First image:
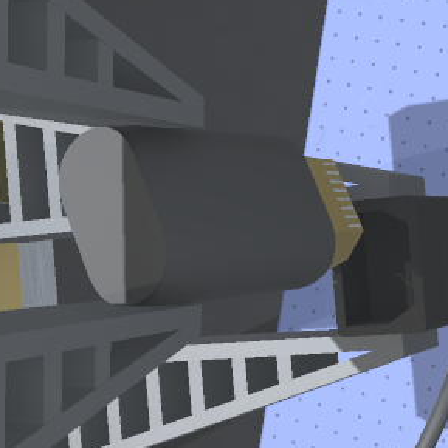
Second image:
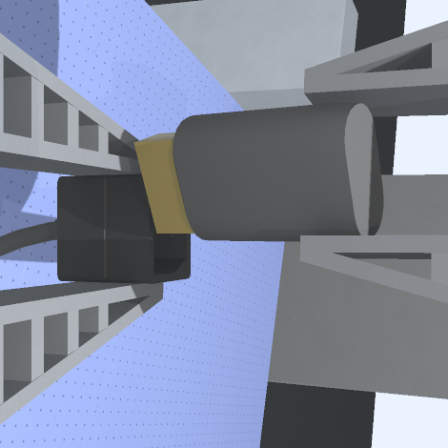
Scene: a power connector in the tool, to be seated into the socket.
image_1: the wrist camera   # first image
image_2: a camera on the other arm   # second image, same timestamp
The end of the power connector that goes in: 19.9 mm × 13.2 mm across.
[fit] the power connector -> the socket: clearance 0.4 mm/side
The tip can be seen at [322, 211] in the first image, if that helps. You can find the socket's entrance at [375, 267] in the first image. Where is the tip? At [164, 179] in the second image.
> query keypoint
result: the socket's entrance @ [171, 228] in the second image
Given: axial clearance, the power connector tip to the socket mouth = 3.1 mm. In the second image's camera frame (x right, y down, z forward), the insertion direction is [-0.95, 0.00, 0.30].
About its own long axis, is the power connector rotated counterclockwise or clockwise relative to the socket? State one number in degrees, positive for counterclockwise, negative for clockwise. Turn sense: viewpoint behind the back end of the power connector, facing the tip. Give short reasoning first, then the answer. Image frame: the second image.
Across its tip, its midline runs from [153, 135] to [174, 222]
Matched to the socket, that would run from [164, 134] to [164, 225]
So it's rolled about 21° counterclockwise
Final answer: 21

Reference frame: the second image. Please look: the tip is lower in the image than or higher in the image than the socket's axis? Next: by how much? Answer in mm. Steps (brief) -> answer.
Tip at [164, 179], socket at [171, 228]
Gap along the axis ≈ 3.1 mm
Pushed straight in, it lands at [151, 180]
Its miss has a component of 48.8 px up in the image
Scale that way ≈ 4.43 px/mm
Offset = 48.8 / 4.43 = 11.0 mm
Final answer: 11.0 mm higher

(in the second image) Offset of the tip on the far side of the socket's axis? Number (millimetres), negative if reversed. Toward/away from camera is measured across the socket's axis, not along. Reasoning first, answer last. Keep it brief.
The second image: tip at [164, 179], socket at [171, 228]
The first image: tip at [322, 211], socket at [375, 267]
Let g be the gap along the axis, d the offset away from the second image's camera, and s the offset downward in the second image
s ≈ -11.0 mm
In the second image it looks -1.5 mm out along the axis: 0.85 g + 0.52 d + 0.02 s = -1.5
In the first image it looks 8.3 mm out along the axis: 0.46 g - 0.89 d - 0.02 s = 8.3
Solving: g = 3.1 mm, d = -7.5 mm
Final answer: -7.5

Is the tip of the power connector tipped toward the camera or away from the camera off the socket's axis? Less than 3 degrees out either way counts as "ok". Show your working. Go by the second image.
If it were straight, the power connector would be seen about 58° from end-on
It's seen about 51° from end-on
Its back end leans 58 - 51 = 7° toward the camera, so its tip points away from the camera
Final answer: Away
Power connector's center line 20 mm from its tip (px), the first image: [245, 213]
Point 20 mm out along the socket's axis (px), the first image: [318, 273]
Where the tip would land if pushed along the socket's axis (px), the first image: [331, 211]

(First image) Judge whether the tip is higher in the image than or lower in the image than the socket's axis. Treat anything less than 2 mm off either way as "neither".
Higher

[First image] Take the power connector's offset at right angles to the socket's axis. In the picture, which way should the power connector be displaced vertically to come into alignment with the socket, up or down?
Down
